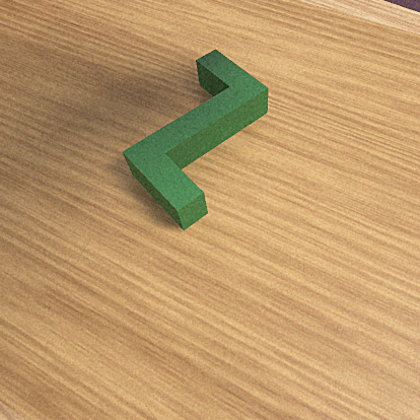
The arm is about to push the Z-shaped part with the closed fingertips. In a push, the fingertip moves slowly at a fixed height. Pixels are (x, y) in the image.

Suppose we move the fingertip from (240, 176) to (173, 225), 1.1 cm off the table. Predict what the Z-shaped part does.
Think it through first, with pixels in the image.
In the image, it goes mostly left.
The center of mass is at (201, 130).
The push's line passes below the center of mass.
Pushing left, below the center of mass, turns it clockwise.
Answer: It slides, and turns clockwise by about 15° (seen from above).
